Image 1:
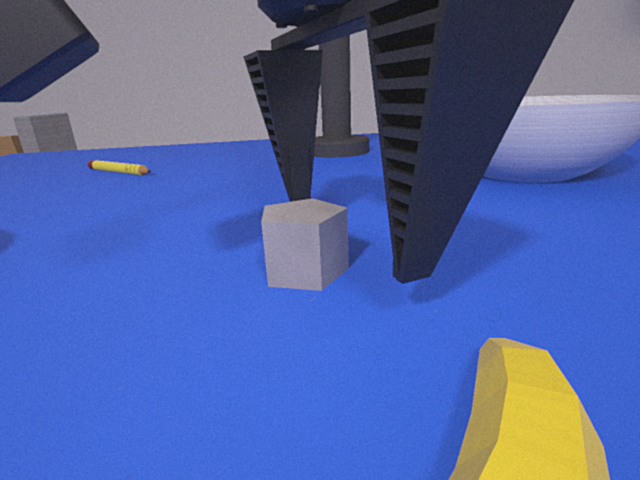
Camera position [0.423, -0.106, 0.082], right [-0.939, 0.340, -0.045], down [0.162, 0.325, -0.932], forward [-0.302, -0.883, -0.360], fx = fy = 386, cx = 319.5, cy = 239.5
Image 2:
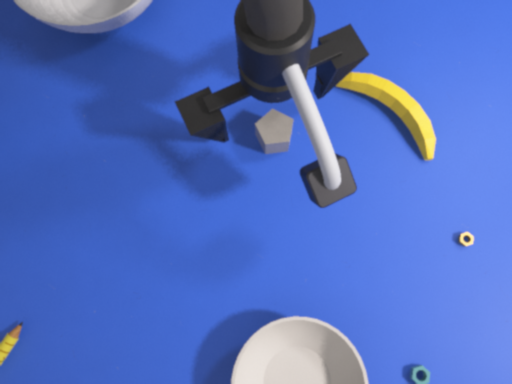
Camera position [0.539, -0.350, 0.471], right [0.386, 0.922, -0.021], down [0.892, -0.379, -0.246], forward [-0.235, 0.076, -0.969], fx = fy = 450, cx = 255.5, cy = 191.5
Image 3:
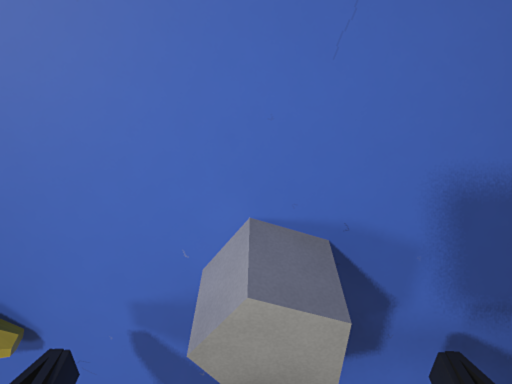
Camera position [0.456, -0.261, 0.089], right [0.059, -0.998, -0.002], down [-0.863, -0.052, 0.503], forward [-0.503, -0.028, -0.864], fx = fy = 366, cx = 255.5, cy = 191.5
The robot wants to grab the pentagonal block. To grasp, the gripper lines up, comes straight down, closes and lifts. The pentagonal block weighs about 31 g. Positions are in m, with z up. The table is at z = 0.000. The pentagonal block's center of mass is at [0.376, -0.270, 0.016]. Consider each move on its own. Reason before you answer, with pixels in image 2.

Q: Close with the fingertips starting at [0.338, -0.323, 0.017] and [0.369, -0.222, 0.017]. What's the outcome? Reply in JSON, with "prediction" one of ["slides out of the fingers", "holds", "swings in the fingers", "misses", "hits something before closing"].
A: Open fingertips: [216, 120] and [313, 110]
Their height above the table: 0.017 m
Way in: clear.
The fingers overlap it by 0.014 m from their tips.
They meet a corner or a slope.
That's too steep for friction to hold.
Answer: {"prediction": "slides out of the fingers"}

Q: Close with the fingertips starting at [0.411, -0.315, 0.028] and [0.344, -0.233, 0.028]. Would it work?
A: Open fingertips: [248, 174] and [295, 90]
Their height above the table: 0.028 m
Way in: clear.
The fingers overlap it by 0.004 m from their tips.
Width at the pads: 0.038 m
Once gripped, the pads press on it head-on.
Weight: about 31 g
Center of mass: [274, 132], 0.001 m horizontally from the middle of where it's gripped
The pads can hold that.
Answer: Yes.

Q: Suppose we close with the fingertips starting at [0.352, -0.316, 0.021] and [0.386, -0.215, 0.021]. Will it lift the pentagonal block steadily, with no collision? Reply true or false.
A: Open fingertips: [227, 127] and [326, 120]
Their height above the table: 0.021 m
Way in: clear.
The fingers overlap it by 0.010 m from their tips.
Width at the pads: 0.040 m
Once gripped, the pads press on it head-on.
Weight: about 31 g
Center of mass: [274, 132], 0.008 m horizontally from the middle of where it's gripped
The pads can hold that.
Answer: true

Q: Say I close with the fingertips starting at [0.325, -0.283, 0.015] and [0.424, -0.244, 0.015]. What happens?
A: Open fingertips: [246, 98] and [315, 163]
Their height above the table: 0.015 m
Way in: clear.
The fingers overlap it by 0.016 m from their tips.
Width at the pads: 0.037 m
Once gripped, the pads press on it about 10° from head-on.
Weight: about 31 g
Center of mass: [274, 132], 0.007 m horizontally from the middle of where it's gripped
The pads can hold that.
Answer: It's held firmly, and lifts cleanly.
